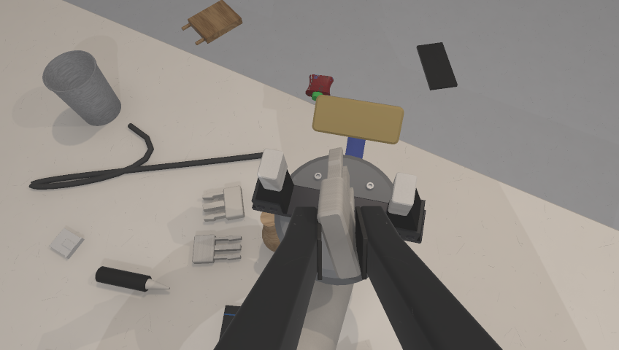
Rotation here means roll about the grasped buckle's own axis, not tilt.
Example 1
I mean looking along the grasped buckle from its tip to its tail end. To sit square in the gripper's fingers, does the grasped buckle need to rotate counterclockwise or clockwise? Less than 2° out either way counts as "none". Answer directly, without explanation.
Counterclockwise
